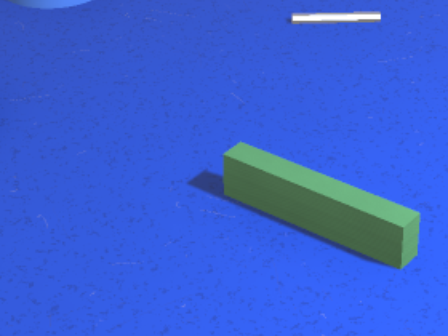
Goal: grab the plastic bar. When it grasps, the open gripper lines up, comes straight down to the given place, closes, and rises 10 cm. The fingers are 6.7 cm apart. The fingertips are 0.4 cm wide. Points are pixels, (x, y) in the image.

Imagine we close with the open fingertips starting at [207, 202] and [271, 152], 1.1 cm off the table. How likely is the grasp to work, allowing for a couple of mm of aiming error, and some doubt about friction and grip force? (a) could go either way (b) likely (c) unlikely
b
